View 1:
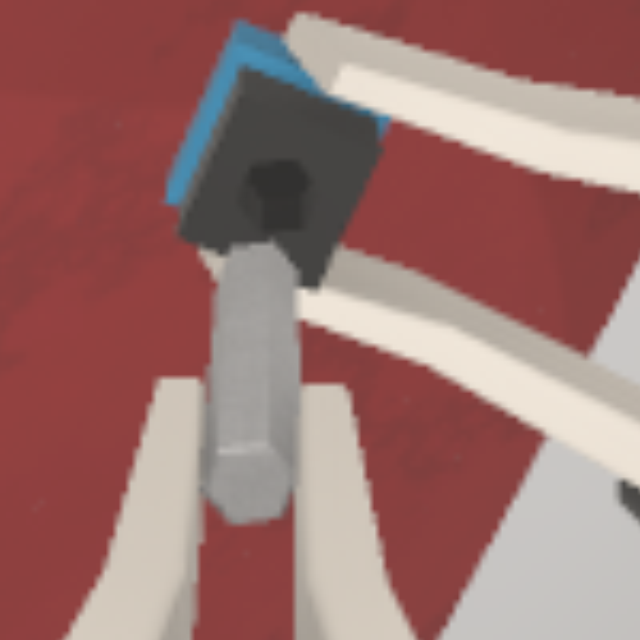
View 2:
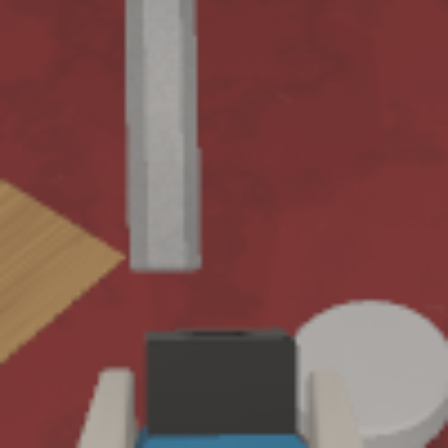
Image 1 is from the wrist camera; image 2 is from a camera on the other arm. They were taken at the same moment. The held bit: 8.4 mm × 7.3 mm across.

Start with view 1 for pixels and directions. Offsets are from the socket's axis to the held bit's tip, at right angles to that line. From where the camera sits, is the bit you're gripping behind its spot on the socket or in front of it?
Behind

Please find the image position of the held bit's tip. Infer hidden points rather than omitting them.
(257, 275)

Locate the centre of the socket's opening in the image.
(278, 196)

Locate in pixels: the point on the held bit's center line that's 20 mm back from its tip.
(254, 360)

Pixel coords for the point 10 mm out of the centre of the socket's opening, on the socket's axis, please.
(277, 232)

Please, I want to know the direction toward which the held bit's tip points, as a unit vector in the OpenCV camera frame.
[-0.01, -0.47, 0.88]

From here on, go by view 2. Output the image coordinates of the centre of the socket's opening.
(217, 333)

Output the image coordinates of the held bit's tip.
(165, 270)

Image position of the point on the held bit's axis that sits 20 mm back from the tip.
(161, 101)

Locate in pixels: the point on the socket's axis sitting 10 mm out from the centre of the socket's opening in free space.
(215, 249)

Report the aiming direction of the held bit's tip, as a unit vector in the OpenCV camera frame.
[0.02, 0.99, 0.15]

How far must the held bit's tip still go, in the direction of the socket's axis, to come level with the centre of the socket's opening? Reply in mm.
8 mm

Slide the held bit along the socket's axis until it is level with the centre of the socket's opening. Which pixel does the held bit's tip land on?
(166, 335)

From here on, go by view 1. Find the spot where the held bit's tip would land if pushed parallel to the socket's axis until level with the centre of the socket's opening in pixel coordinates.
(258, 246)

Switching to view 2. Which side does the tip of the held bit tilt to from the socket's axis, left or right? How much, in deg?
0 degrees
